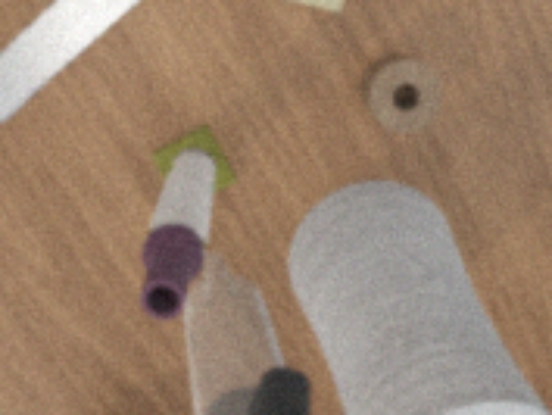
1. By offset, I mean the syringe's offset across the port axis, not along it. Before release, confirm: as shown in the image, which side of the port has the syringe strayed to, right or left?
Right
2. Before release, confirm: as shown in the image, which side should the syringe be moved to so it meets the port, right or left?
Left
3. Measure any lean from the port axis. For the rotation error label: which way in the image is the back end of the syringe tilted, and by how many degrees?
Right, 7°
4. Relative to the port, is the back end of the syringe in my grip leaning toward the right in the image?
Yes
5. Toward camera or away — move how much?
17 mm away from the camera.
